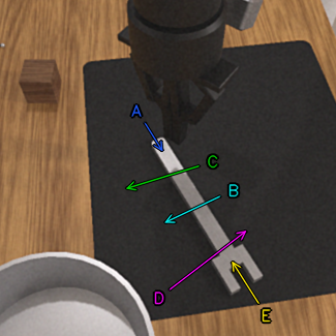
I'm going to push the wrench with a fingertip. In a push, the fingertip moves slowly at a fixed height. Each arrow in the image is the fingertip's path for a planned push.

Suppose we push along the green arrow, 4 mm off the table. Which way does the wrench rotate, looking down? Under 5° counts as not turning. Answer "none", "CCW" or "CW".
CCW
